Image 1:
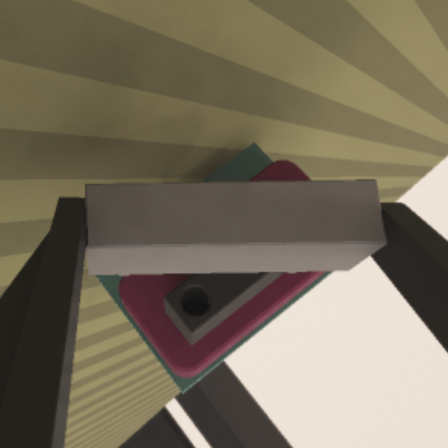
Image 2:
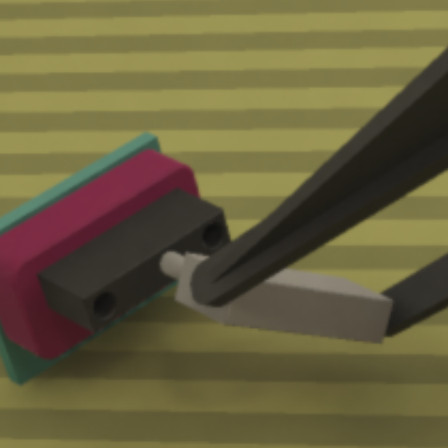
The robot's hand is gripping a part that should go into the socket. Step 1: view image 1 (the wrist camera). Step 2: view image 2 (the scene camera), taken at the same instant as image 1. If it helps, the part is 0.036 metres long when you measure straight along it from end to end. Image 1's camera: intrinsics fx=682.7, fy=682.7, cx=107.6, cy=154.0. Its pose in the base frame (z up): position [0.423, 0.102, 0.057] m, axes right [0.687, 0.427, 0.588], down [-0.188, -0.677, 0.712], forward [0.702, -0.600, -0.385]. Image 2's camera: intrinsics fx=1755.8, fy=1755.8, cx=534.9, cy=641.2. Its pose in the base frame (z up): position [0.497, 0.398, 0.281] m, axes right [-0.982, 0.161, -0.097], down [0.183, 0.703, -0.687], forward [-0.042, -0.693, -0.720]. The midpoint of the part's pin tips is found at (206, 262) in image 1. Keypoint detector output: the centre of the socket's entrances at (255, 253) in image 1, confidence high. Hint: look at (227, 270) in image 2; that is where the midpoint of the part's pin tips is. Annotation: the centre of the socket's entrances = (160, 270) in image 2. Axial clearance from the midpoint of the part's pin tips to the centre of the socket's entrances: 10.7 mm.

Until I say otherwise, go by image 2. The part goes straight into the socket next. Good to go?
No. Tilt the part's back end 6 degrees to the far side, pivoting on its leading end. Twist it 35 degrees counterclockwise, as seen from its back end. Shift the part 7 mm toward the bottom of the picture and 11 mm to the near side. Then push it straight in.

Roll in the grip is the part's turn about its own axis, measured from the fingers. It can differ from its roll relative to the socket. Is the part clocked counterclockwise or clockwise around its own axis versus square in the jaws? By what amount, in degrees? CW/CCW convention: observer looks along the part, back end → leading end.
2 degrees counterclockwise
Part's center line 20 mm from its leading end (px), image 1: (220, 237)
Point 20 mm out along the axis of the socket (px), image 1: (264, 227)
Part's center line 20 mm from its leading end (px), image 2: (273, 293)
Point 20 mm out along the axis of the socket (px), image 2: (211, 295)
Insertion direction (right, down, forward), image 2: [-0.75, -0.43, 0.51]
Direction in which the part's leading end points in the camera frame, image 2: [-0.69, -0.41, 0.60]
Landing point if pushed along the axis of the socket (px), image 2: (199, 257)
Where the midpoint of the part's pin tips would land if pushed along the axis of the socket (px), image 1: (205, 274)
